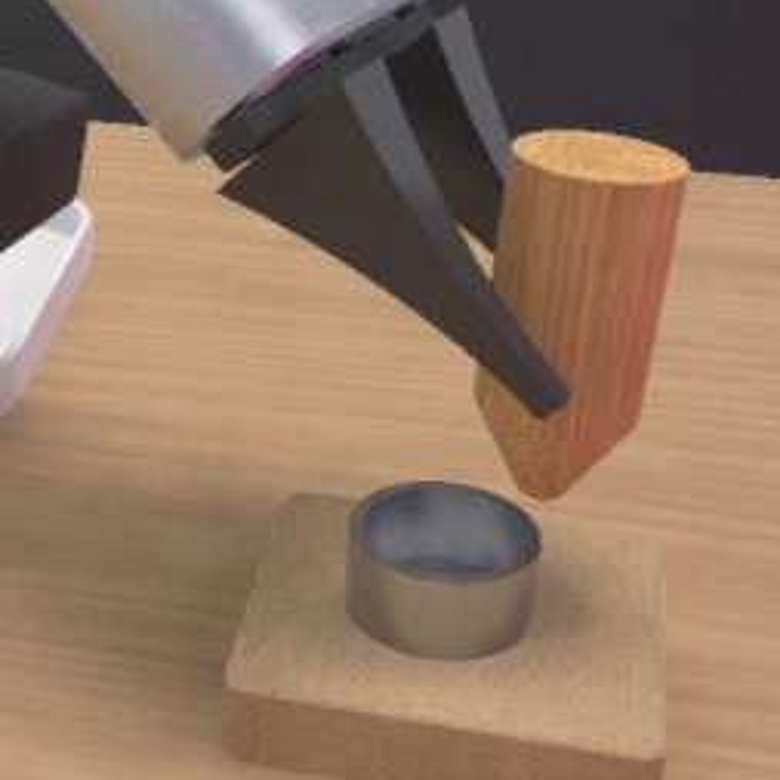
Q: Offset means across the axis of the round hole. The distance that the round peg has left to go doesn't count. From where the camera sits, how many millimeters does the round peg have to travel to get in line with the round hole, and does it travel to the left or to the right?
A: 15.6 mm, to the left
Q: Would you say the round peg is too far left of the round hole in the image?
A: No
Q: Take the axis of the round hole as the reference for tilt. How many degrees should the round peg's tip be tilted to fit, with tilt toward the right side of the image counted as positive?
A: 2.6°
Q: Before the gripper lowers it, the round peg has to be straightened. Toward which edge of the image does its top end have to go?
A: Left
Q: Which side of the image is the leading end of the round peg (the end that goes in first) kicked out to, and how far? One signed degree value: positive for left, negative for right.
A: 2.6°
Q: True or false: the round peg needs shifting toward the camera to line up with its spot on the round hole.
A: True
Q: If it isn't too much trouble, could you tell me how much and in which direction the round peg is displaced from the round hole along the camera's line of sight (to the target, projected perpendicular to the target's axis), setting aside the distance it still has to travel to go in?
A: 6.3 mm away from the camera
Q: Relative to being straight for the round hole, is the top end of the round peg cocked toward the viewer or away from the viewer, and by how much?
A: Away from the viewer, 4.0°
